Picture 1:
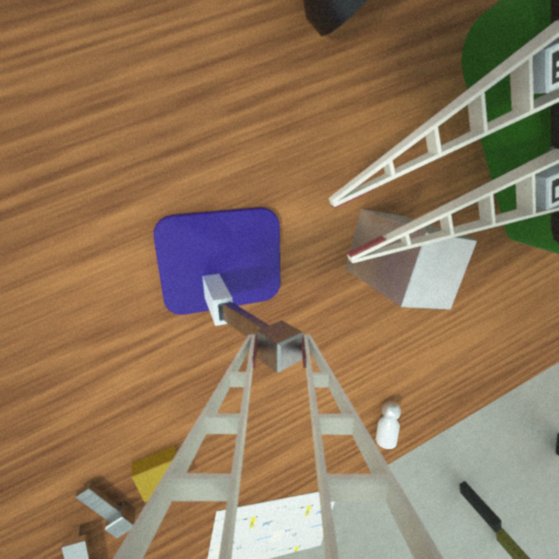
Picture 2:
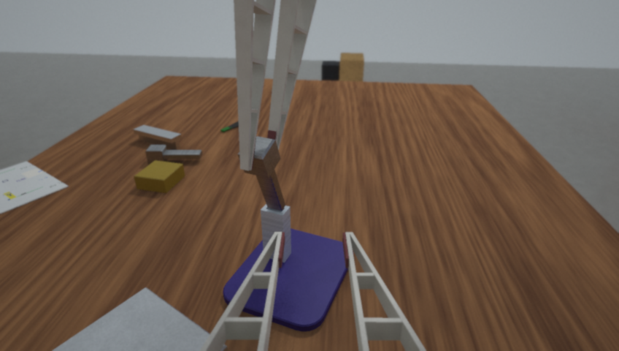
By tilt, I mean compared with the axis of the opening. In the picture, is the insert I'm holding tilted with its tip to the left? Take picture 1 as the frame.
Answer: Yes

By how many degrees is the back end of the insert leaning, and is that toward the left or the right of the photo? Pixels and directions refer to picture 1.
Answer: 19.5°, toward the right.

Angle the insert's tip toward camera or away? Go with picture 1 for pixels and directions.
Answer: away

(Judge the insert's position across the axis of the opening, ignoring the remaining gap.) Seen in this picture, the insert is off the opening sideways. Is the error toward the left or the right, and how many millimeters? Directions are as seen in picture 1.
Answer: Toward the right, 1.8 mm

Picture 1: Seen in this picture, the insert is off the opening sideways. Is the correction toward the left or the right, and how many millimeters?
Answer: Toward the left, 1.8 mm

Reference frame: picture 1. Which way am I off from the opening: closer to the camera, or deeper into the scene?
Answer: Closer to the camera.
